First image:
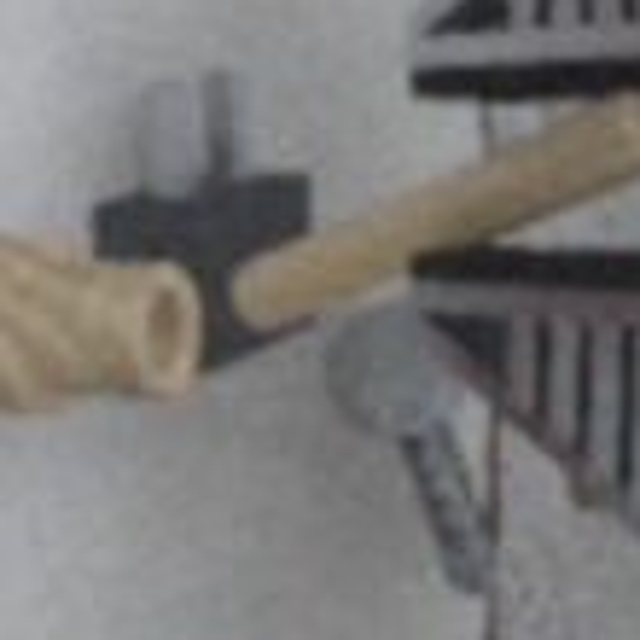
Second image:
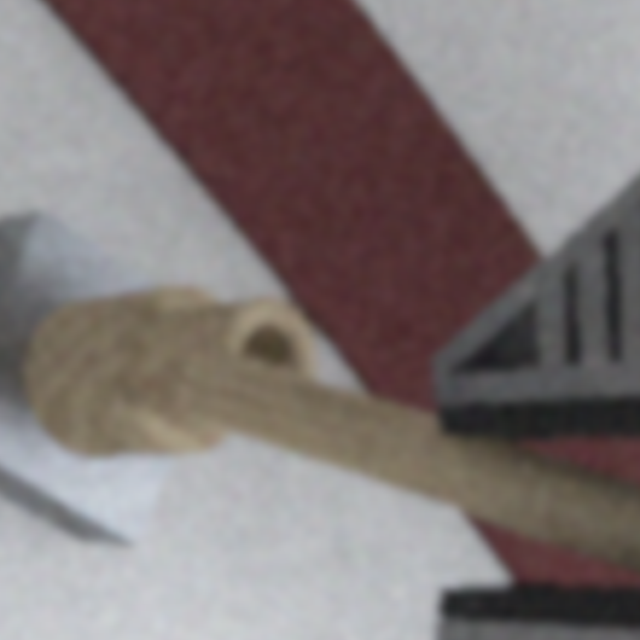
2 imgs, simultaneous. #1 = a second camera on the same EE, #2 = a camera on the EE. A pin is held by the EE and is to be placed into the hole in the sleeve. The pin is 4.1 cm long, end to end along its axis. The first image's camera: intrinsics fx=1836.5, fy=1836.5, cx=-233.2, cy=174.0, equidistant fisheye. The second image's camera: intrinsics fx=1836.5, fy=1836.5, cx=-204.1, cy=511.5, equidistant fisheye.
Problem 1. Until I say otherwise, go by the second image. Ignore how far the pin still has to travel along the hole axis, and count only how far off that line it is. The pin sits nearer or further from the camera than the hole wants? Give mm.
Nearer, 9.8 mm.

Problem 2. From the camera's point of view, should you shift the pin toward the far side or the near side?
The far side

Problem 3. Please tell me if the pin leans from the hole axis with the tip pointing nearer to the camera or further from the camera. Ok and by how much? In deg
22° nearer

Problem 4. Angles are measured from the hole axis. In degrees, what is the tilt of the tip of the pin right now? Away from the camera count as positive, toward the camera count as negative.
-22°

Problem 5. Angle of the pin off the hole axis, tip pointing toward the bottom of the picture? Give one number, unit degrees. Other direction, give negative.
-20

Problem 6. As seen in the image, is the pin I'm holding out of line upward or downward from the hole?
downward

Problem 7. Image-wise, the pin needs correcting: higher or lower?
Higher

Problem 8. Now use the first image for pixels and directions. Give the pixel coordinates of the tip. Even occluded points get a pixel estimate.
(257, 297)

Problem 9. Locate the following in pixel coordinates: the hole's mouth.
(171, 333)

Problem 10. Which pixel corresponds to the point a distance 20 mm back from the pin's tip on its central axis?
(431, 223)

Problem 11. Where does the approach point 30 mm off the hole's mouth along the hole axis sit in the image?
(563, 352)

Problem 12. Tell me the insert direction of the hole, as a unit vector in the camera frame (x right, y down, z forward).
[-0.74, 0.00, 0.67]

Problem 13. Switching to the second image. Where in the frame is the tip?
(196, 381)

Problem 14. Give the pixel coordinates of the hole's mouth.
(274, 360)

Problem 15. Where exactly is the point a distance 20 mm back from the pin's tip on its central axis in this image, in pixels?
(444, 462)

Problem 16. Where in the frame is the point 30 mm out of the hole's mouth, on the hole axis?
(576, 331)

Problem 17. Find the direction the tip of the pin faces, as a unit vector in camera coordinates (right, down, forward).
[-0.73, -0.31, 0.61]

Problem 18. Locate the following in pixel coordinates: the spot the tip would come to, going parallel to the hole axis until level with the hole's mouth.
(177, 383)

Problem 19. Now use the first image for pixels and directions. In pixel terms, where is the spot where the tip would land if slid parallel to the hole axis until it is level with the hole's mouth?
(231, 296)
